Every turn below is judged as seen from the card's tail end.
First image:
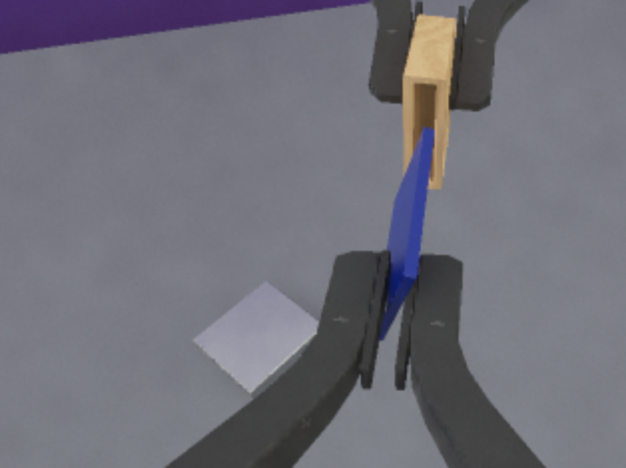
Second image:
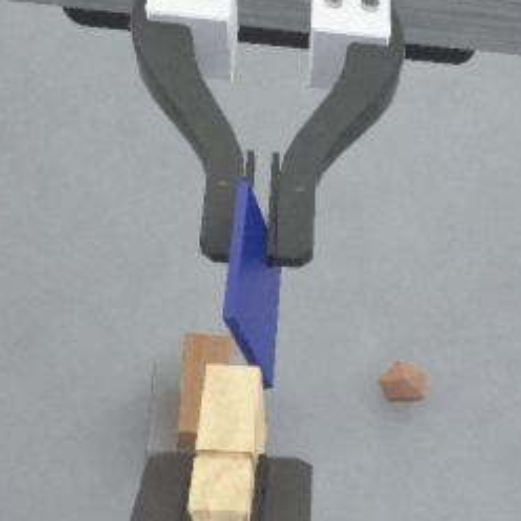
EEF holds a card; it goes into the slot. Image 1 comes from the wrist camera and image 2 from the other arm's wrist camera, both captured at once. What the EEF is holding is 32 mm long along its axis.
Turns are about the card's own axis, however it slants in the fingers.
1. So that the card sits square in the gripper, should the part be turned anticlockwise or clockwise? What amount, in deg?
Anticlockwise, 16 degrees
